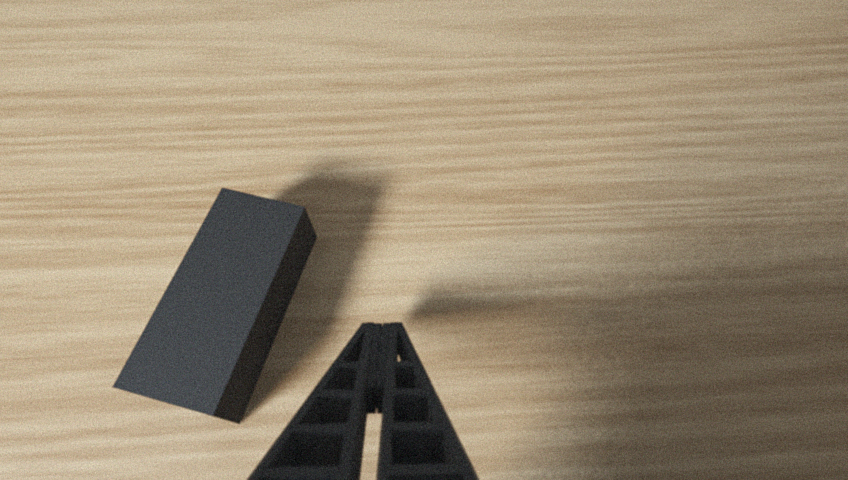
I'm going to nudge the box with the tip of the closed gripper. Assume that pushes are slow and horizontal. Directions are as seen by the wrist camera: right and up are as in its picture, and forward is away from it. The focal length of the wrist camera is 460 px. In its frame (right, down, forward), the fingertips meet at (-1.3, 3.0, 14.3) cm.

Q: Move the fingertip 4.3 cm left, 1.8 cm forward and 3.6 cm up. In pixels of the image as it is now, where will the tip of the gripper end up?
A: (263, 221)

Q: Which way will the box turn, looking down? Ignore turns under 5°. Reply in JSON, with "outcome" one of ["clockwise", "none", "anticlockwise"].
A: {"outcome": "anticlockwise"}
